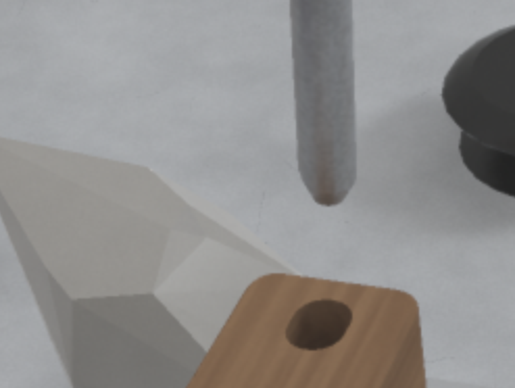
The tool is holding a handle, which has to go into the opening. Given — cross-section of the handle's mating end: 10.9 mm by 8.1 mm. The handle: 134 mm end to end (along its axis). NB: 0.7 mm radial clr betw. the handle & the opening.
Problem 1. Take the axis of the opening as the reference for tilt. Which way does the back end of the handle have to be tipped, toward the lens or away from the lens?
Away from the lens
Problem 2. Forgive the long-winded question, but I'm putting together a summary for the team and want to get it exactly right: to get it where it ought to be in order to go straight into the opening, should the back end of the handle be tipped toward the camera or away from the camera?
Away
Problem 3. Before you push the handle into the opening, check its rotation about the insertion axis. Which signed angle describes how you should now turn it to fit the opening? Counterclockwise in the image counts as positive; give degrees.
-32°
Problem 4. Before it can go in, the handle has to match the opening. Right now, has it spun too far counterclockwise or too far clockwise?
counterclockwise
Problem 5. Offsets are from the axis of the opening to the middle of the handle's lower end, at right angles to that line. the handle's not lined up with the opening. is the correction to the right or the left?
to the left
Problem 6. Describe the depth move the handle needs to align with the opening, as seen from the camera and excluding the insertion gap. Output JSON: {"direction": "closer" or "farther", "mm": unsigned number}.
{"direction": "closer", "mm": 3.5}
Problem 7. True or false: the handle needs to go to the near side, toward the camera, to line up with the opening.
True
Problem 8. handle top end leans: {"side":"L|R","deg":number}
{"side":"R","deg":4}
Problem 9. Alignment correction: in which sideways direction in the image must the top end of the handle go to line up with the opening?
Left
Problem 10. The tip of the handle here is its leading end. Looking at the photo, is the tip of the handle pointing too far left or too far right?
It's pointing too far left.
